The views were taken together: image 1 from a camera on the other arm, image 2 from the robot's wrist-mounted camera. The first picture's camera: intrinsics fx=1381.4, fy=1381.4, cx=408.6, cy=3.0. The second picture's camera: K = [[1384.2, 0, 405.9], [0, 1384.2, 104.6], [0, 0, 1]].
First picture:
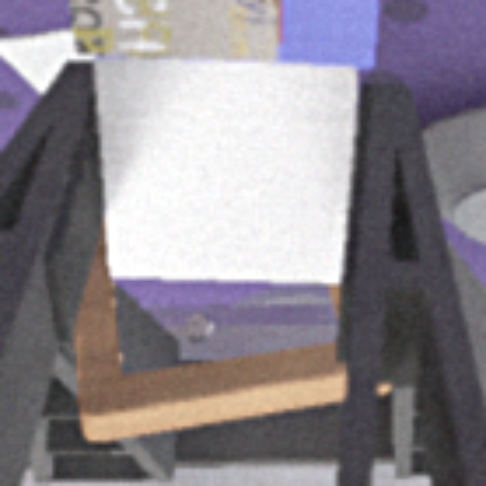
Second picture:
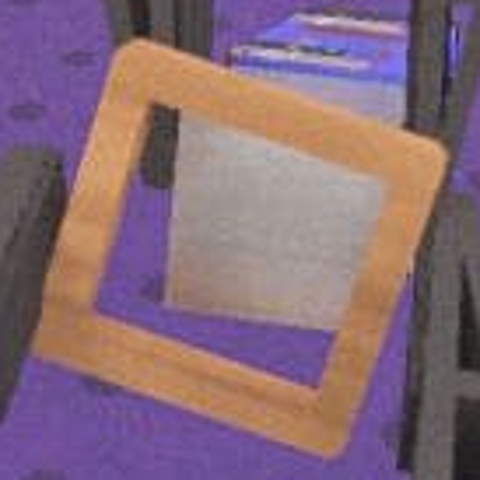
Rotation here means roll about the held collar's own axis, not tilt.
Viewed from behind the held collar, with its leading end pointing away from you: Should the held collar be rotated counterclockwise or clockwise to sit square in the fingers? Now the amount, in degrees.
counterclockwise, 13 degrees

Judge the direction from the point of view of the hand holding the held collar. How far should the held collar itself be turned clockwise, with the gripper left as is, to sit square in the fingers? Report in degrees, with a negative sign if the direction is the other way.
-13

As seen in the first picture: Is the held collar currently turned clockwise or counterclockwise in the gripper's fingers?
counterclockwise
